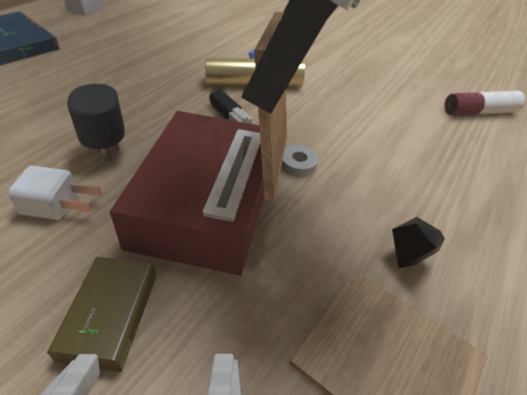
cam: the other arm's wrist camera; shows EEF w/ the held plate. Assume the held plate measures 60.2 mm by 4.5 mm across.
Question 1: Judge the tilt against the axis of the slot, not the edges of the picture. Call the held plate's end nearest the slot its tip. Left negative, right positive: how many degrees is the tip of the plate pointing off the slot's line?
7.9°
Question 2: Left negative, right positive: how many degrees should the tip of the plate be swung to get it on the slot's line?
-7.9°
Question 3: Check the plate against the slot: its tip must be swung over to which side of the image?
Left
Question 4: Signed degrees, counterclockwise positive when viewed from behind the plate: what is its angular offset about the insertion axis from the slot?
+2.6
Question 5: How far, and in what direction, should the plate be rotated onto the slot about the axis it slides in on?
2.6 degrees clockwise
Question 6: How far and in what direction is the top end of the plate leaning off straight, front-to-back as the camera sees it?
7.8° away from the camera
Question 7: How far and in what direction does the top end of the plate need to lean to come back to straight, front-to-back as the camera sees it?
7.8° toward the camera
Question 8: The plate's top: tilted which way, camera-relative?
Away from the camera.
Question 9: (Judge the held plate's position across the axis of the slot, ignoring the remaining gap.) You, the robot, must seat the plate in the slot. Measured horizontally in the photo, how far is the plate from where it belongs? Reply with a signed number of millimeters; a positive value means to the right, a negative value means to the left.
+22 mm
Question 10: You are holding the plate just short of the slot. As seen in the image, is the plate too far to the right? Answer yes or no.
Yes
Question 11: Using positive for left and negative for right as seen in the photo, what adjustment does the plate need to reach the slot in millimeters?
+22 mm
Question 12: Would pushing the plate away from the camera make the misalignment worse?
No
